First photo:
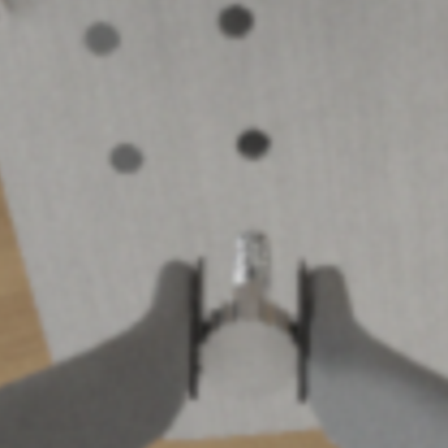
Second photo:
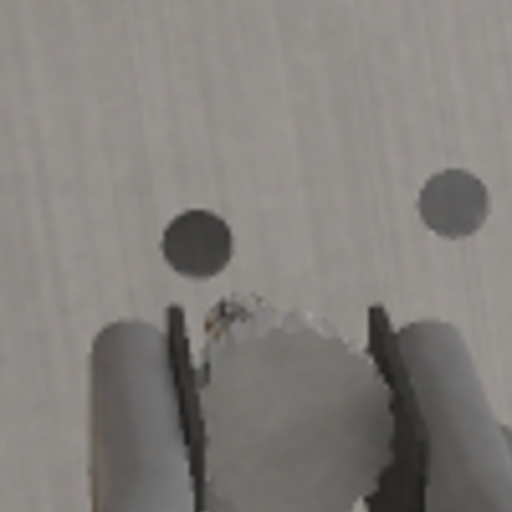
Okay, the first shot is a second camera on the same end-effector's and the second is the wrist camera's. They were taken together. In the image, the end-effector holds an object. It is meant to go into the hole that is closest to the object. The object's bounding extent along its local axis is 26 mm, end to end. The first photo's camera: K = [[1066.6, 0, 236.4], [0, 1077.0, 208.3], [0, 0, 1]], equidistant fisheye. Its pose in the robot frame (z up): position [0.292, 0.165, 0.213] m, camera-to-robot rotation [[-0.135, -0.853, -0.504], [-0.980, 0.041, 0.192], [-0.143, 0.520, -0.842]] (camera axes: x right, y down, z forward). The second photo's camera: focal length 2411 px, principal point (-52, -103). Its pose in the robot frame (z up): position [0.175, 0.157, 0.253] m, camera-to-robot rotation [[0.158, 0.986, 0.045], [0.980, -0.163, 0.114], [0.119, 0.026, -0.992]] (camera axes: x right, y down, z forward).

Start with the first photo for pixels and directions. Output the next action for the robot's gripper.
It's lined up and straight, so guide it straight in.
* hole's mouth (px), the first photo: (253, 144)
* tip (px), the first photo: (251, 243)
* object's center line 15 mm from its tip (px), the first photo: (250, 307)
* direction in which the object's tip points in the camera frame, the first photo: [0.02, -0.51, 0.86]
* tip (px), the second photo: (240, 326)
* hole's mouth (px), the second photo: (197, 245)
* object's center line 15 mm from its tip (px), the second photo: (269, 381)
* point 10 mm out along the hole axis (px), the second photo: (211, 269)
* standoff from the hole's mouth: 29.2 mm
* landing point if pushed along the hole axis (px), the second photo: (197, 245)
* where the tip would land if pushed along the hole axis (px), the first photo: (253, 144)
